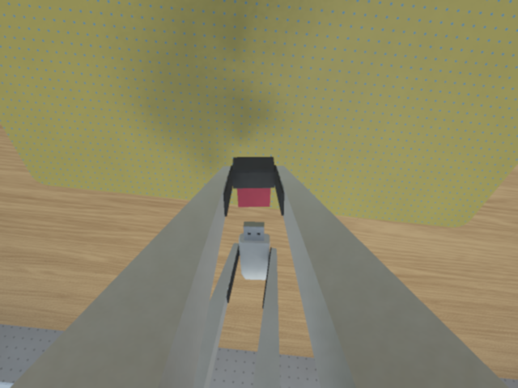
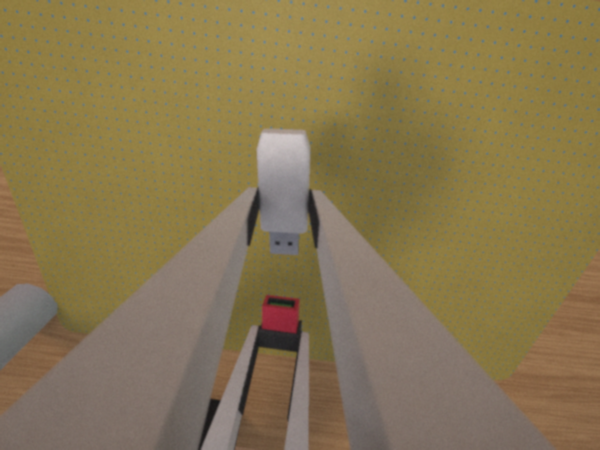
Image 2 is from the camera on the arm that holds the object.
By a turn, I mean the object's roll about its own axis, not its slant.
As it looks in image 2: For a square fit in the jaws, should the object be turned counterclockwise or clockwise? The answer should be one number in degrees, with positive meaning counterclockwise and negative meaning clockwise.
6
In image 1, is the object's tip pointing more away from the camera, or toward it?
Toward
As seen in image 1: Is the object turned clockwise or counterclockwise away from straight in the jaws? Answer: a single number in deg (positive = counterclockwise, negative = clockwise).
6
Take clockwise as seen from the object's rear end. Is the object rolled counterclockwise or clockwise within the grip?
Clockwise
